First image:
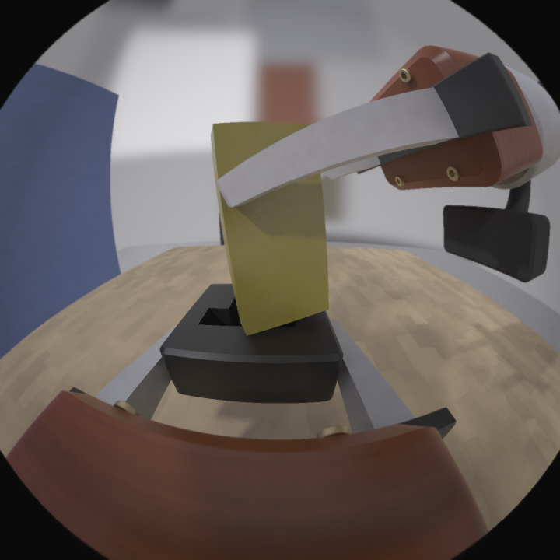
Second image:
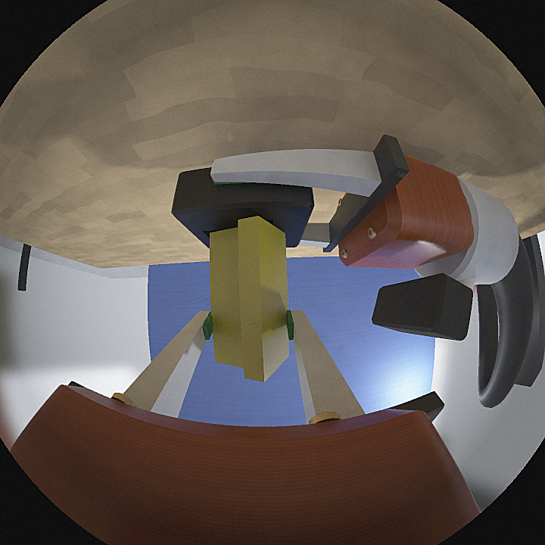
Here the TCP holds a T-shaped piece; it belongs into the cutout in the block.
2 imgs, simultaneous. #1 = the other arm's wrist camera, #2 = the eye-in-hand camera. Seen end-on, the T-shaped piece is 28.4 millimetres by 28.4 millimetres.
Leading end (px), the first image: x=274, y=304
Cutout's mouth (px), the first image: x=251, y=304
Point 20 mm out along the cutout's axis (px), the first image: x=248, y=253
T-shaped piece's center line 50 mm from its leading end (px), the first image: x=255, y=162
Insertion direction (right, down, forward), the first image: [0.00, 0.94, 0.34]
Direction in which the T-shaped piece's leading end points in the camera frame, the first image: [0.11, 0.93, 0.34]
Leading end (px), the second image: x=243, y=230
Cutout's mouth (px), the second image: x=239, y=235
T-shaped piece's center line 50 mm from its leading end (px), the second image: x=247, y=345
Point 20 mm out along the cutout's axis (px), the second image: x=239, y=276
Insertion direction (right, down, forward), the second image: [-0.02, -0.99, 0.16]
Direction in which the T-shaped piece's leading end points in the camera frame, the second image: [-0.03, -1.00, 0.05]
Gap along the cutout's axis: 1.5 mm
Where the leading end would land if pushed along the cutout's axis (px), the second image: x=243, y=227
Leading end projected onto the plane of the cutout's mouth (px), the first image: x=274, y=308
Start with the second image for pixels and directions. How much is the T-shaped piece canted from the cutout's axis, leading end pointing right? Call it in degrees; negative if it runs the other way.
-2
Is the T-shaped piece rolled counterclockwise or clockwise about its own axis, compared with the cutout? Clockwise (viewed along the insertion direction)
Counterclockwise
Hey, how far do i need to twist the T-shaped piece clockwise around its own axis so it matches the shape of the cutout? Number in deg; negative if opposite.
22
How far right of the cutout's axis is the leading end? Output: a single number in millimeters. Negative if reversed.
1.8
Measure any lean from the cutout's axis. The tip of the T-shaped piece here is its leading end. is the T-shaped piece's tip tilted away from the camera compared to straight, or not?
no
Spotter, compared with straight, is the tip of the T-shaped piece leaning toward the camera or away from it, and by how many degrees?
Toward the camera, 6°
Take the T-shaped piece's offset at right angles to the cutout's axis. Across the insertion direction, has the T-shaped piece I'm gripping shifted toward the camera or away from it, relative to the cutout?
It has shifted toward the camera.
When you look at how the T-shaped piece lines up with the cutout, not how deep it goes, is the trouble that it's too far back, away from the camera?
No
